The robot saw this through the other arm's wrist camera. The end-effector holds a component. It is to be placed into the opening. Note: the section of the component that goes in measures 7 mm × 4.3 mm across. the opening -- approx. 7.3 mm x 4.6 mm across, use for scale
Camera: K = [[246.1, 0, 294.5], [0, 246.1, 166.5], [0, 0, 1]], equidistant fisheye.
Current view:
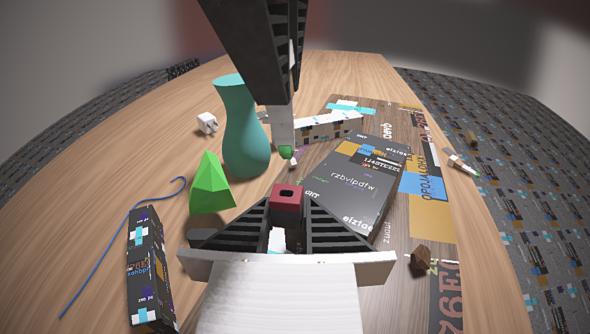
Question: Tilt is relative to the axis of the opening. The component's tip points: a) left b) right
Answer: b
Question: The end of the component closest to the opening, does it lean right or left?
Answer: It leans right.
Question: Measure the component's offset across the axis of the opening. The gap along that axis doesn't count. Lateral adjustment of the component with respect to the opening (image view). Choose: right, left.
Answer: Left
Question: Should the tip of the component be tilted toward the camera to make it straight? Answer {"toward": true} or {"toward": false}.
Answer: {"toward": false}
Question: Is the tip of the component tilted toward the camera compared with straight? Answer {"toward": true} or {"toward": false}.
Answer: {"toward": true}
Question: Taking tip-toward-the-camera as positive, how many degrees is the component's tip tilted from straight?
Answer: 4.5 degrees
